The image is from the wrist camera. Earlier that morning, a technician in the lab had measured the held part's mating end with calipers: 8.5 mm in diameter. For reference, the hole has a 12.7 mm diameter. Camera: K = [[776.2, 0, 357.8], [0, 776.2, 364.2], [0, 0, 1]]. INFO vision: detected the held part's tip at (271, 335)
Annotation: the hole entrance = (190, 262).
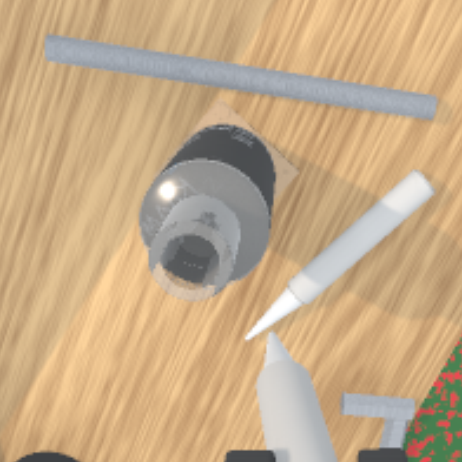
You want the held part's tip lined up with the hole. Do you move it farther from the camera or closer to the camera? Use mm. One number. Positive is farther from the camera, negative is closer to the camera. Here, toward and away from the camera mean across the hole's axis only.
-12.0
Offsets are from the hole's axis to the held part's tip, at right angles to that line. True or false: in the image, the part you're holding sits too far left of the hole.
False
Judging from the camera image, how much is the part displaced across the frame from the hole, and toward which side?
20.9 mm toward the right
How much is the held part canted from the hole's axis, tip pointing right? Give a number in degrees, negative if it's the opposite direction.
-6
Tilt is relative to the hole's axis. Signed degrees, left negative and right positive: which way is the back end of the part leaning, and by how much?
+6°
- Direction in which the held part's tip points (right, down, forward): [-0.19, -0.41, 0.89]
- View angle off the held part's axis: 23°
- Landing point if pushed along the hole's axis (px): (272, 331)
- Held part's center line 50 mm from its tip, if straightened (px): (264, 445)
